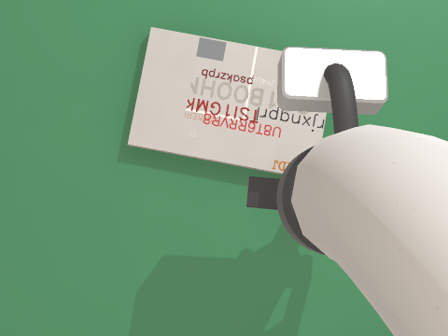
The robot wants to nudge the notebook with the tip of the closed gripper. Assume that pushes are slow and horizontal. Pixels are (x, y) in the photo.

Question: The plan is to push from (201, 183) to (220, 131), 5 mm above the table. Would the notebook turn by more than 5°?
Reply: No.
